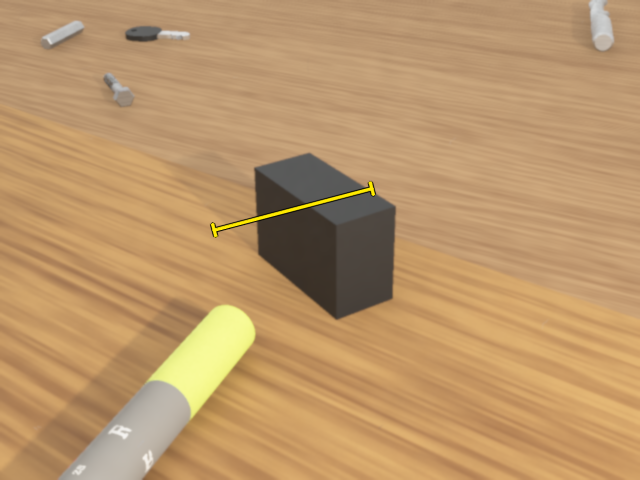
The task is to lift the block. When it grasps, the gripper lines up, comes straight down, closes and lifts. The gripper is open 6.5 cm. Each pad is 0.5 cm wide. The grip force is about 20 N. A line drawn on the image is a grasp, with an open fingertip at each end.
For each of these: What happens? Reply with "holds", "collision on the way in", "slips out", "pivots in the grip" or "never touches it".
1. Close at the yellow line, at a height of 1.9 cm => holds
